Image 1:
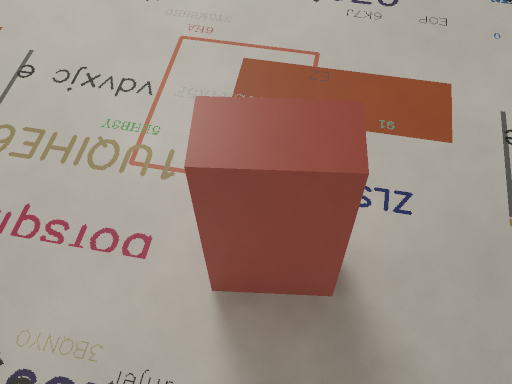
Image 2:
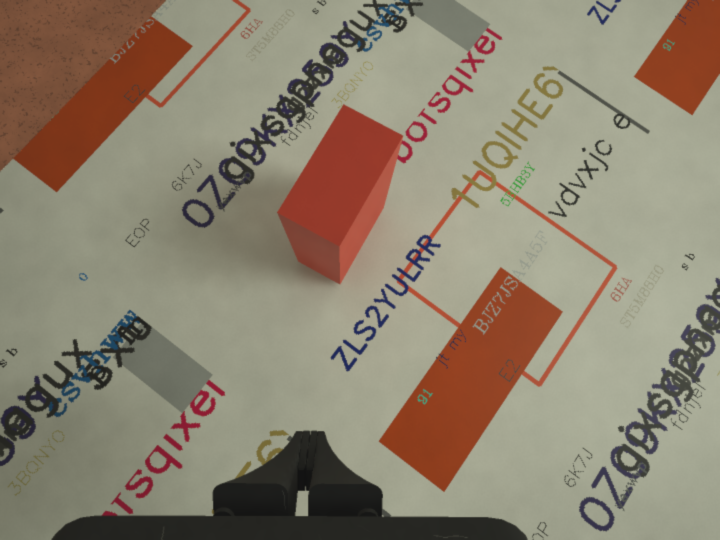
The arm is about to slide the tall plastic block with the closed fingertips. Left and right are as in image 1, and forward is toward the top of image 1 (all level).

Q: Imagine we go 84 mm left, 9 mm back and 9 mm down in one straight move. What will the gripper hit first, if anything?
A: Nothing
